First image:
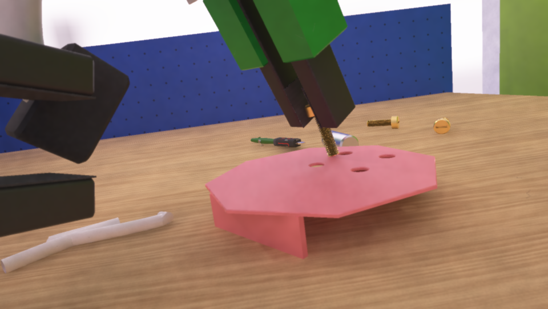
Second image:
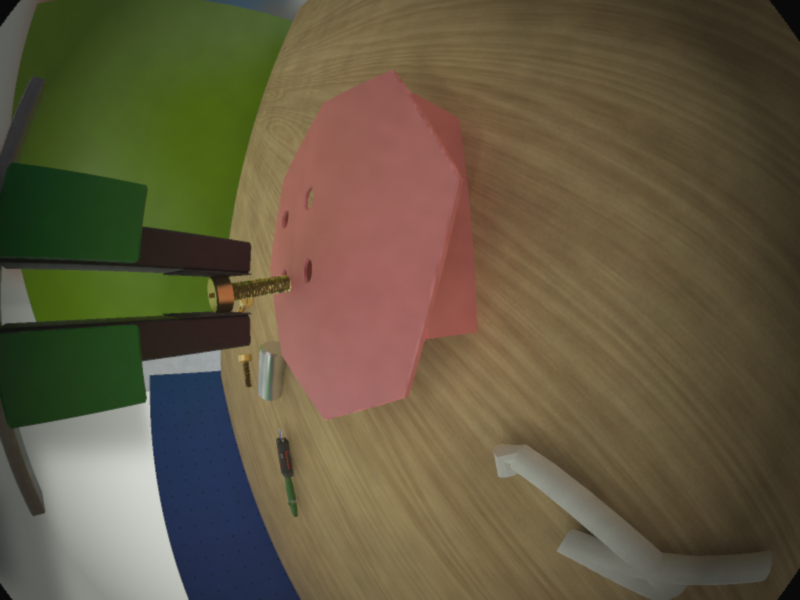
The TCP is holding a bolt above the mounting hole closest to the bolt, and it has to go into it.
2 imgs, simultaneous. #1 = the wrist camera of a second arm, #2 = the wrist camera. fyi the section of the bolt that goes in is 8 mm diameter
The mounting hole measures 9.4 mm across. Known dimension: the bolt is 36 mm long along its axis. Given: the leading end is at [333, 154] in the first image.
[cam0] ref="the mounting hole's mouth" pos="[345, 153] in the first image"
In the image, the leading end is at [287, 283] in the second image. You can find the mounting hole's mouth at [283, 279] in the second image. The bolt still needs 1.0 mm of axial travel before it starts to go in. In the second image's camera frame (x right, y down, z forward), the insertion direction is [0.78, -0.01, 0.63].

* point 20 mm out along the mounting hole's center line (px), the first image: [342, 123]
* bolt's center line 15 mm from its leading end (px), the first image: [326, 133]
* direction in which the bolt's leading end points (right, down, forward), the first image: [0.35, 0.92, 0.19]
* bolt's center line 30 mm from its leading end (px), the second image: [226, 293]
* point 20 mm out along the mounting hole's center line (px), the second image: [243, 278]
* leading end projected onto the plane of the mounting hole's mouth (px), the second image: [289, 283]
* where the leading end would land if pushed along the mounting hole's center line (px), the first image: [333, 156]
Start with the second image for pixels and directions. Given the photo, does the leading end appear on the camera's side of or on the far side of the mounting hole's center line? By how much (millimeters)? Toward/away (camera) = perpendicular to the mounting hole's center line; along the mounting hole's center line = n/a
camera's side, 9 mm
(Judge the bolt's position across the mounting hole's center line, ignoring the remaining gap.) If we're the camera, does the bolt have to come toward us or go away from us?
away from us
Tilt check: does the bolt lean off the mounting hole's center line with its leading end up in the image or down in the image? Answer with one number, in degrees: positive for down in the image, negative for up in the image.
-8
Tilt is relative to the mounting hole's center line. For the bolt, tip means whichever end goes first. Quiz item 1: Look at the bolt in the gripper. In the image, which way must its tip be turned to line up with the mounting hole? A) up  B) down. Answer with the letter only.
B
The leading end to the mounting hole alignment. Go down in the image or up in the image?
up
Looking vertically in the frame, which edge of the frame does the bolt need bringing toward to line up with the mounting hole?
The top edge
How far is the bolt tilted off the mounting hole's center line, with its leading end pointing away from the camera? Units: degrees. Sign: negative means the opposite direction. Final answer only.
10
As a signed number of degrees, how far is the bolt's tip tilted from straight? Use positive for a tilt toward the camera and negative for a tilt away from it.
-10°
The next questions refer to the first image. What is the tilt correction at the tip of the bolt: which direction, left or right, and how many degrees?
Left, 13°
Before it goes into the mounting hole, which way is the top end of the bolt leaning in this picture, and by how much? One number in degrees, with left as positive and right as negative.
13°
